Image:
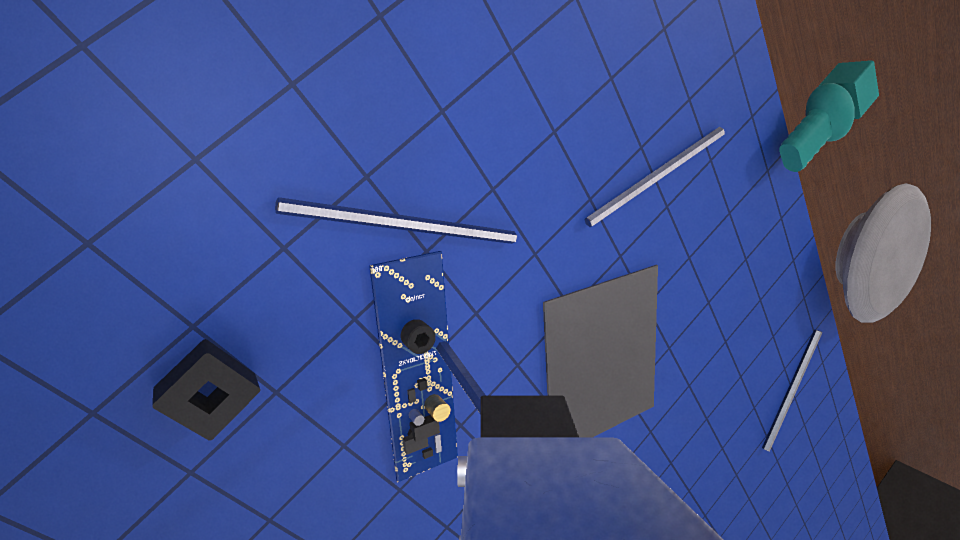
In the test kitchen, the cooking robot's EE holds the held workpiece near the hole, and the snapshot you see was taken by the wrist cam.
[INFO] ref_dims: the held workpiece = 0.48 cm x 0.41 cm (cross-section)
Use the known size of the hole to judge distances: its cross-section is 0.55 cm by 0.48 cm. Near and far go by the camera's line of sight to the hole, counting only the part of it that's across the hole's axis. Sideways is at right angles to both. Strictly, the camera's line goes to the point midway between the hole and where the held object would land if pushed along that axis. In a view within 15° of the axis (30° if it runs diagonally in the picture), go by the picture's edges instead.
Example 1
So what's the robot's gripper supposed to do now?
Tilt the held workpiece's rear end 9 deg up in the image, pivoting on its tip. Twist it 7 deg counterclockwise, as seen from its rear end. Move the held workpiece 2.7 mm down in the image and 2.4 mm towards the camera. Then slide it straight in.
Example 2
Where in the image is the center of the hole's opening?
[422, 340]
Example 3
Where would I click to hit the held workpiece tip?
[442, 346]
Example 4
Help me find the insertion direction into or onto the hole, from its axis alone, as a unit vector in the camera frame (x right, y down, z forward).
[-0.50, -0.25, 0.83]
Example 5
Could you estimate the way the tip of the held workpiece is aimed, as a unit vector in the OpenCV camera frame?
[-0.41, -0.38, 0.83]
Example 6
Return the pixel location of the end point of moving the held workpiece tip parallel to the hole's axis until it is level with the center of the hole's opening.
[431, 337]
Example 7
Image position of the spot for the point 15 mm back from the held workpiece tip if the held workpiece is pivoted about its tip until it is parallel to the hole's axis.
[464, 364]
